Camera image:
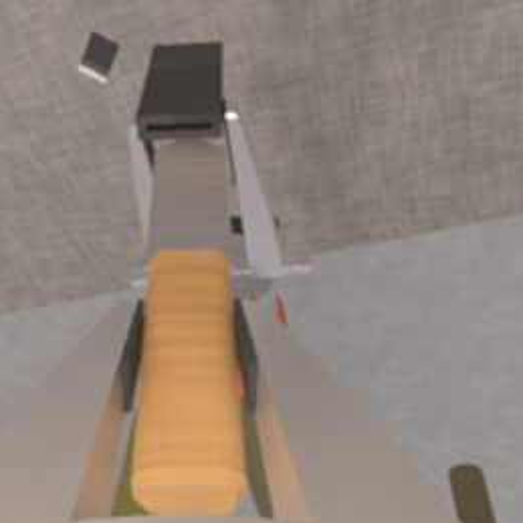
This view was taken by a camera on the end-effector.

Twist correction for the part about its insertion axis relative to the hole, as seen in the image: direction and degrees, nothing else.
counterclockwise 3°
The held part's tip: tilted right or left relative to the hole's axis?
Left
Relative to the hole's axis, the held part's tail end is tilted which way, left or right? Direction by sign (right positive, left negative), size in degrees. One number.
+3
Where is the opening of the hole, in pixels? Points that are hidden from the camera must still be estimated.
(179, 127)
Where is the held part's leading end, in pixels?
(189, 139)
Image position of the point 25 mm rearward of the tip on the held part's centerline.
(189, 177)
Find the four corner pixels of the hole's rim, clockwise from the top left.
(145, 124), (212, 122), (213, 129), (146, 131)
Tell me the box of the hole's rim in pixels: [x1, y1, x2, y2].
[145, 122, 213, 131]
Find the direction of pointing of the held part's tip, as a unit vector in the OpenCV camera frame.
[0.02, -0.69, 0.73]
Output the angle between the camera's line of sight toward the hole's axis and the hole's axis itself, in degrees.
26
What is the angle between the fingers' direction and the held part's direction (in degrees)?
24
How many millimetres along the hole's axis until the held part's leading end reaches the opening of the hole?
7 mm
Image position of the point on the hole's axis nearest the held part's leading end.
(178, 135)
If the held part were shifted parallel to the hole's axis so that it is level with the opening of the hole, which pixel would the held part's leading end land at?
(190, 130)
